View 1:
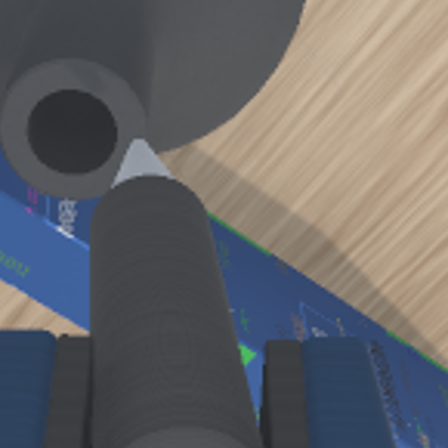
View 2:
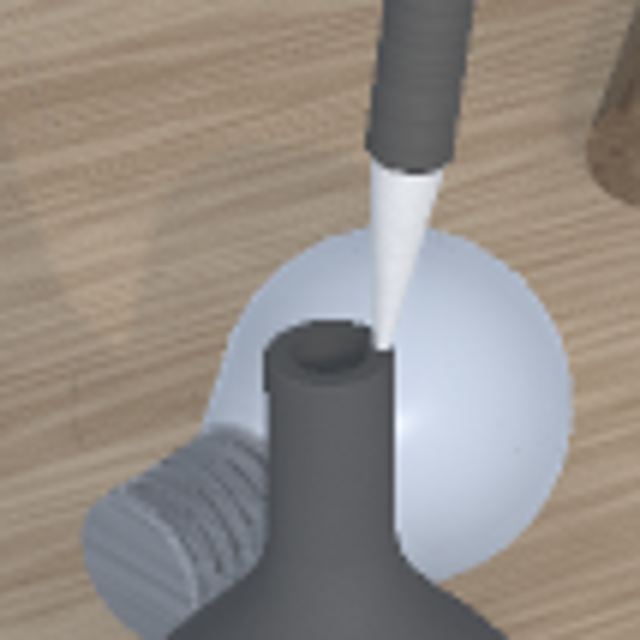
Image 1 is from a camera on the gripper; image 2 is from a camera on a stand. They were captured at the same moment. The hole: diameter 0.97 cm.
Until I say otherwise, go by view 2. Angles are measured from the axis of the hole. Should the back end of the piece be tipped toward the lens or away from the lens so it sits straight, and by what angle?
Toward the lens, 4°
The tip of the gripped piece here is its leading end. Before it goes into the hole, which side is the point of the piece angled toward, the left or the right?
It's angled toward the left.
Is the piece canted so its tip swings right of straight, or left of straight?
Left
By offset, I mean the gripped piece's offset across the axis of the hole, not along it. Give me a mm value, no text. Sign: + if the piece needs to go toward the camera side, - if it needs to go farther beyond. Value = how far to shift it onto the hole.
-3.4
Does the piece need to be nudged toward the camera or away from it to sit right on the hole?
Away from it
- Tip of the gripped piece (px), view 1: [138, 147]
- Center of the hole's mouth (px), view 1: [72, 133]
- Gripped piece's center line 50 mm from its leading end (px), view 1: [163, 344]
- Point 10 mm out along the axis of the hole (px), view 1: [63, 173]
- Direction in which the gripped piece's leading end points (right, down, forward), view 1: [-0.04, -0.47, 0.88]
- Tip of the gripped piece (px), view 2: [382, 347]
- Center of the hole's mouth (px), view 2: [329, 352]
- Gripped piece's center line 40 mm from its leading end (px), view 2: [423, 45]
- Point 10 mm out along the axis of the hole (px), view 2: [328, 281]
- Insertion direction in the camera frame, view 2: [-0.01, 0.90, 0.45]
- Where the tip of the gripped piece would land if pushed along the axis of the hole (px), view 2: [382, 366]
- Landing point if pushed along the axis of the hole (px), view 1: [140, 136]
